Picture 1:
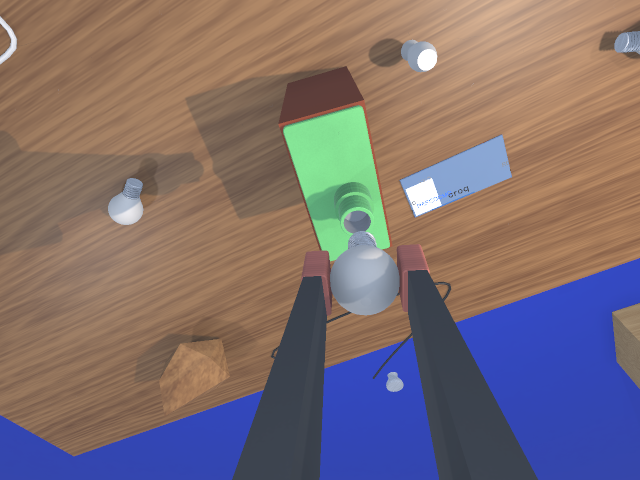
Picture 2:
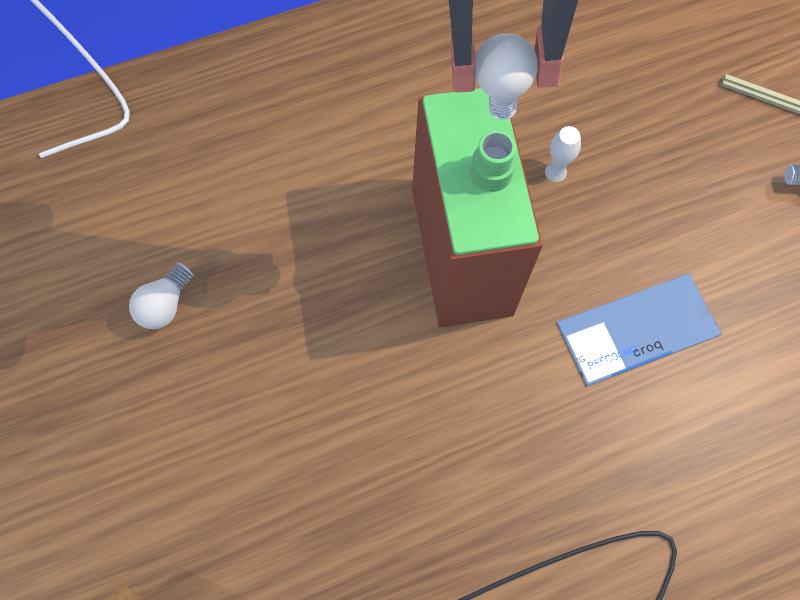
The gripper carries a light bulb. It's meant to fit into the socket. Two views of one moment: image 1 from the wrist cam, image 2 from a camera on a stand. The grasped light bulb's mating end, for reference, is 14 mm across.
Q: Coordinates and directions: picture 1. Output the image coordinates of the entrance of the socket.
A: (357, 222)
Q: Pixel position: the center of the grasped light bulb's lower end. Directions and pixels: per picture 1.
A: (361, 242)
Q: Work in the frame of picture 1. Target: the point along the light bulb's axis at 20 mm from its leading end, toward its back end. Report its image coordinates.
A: (363, 265)
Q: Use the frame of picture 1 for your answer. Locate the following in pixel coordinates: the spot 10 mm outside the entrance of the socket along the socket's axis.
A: (359, 231)
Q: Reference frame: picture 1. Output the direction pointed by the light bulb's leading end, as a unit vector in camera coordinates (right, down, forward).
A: [0.06, -0.49, 0.87]
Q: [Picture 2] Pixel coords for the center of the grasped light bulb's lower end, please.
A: (502, 108)
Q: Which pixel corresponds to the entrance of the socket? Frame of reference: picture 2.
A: (497, 146)
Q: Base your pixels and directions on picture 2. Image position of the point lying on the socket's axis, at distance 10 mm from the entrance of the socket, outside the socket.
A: (499, 136)
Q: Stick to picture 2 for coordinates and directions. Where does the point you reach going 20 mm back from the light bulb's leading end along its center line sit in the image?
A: (504, 82)
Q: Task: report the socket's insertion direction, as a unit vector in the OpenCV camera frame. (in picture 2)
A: [-0.02, 0.35, 0.94]
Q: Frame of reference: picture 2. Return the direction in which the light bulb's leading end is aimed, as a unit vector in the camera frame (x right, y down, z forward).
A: [0.06, 0.42, 0.91]
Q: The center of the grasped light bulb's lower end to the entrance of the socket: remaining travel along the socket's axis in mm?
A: 27.5 mm
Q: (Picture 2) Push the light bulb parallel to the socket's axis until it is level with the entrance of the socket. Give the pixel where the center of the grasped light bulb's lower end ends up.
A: (496, 137)
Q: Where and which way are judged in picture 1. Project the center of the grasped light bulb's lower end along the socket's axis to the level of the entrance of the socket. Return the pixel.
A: (355, 215)
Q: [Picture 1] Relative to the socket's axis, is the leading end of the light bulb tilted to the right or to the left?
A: Right
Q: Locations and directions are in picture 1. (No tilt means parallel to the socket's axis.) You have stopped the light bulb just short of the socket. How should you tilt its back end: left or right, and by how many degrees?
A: Right, 4°
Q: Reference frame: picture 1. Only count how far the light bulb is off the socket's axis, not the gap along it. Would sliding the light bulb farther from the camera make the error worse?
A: No
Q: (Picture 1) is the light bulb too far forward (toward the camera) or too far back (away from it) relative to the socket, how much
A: too far forward, 4.9 mm
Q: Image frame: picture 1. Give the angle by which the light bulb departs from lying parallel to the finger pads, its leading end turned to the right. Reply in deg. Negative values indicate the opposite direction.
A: 0
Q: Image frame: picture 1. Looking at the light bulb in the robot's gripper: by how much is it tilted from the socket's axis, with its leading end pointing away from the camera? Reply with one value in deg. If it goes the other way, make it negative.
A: 5
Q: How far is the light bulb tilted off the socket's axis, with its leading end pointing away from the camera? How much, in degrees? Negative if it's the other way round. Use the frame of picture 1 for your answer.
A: 5
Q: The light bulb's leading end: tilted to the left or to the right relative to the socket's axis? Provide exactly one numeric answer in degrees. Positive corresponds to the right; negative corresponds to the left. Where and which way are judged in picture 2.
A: 6
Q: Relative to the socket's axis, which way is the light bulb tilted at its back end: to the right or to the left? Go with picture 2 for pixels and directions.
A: Left
